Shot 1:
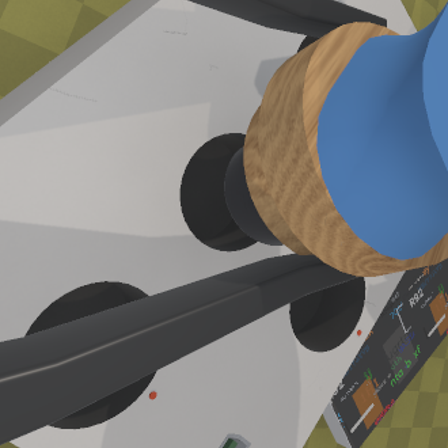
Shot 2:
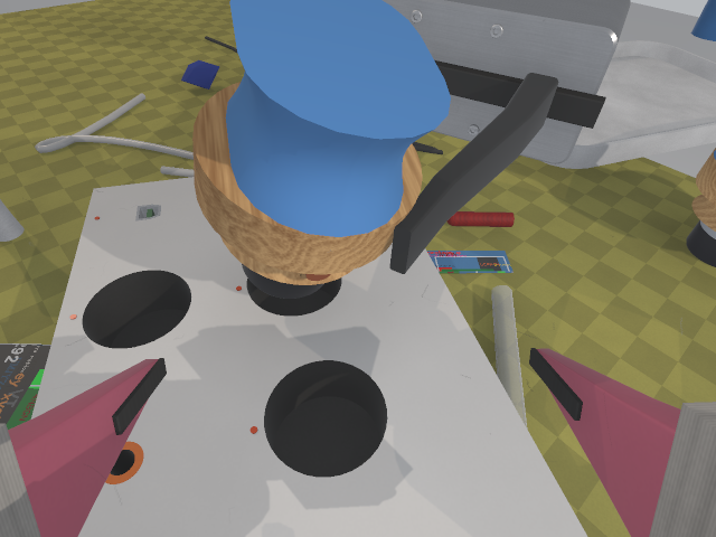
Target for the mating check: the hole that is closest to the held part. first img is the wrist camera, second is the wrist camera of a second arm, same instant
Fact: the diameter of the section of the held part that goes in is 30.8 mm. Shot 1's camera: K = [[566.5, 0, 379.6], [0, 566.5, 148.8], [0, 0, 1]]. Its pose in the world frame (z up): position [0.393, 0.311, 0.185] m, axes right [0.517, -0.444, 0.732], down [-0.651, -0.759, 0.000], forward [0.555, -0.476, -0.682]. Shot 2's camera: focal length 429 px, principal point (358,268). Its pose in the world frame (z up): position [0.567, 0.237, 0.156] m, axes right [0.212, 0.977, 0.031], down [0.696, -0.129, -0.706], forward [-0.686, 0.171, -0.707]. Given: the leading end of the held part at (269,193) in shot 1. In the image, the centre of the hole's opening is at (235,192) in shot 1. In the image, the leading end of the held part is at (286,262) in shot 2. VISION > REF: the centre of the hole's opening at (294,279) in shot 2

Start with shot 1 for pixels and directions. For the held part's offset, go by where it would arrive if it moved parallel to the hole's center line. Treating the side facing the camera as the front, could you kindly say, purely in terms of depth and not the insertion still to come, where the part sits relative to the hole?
Behind it
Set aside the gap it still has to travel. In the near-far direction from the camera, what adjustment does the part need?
Move it nearer the camera.
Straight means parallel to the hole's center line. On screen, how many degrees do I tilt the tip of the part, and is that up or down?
16.9°, up
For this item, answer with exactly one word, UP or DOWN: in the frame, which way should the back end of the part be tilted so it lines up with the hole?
DOWN
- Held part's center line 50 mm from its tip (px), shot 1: (397,141)
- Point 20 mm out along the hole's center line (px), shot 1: (276,195)
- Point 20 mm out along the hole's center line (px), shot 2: (290,238)
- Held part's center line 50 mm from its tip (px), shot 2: (314,151)
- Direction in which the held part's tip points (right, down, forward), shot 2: [-0.27, 0.56, 0.78]
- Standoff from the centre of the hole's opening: 11.7 mm
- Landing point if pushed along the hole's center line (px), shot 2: (289,285)
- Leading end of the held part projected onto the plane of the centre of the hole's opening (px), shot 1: (245,191)
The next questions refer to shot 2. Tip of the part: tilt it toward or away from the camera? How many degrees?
Toward, 11.9°
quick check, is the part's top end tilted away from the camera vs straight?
no
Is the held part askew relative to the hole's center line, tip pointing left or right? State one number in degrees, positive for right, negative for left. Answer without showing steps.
-12.1
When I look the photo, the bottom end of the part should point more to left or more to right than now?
right
